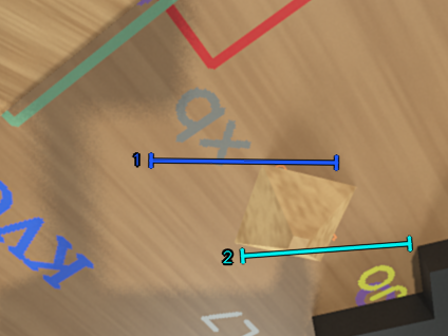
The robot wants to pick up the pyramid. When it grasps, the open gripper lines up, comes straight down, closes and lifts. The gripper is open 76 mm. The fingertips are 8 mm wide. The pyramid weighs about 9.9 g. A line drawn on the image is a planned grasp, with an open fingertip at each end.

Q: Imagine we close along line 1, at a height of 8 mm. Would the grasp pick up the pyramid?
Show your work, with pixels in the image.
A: Open fingertips: [151, 160] and [336, 162]
Way in: clear.
Between the pads: nothing. They close 9 mm to the side of it.
Answer: No
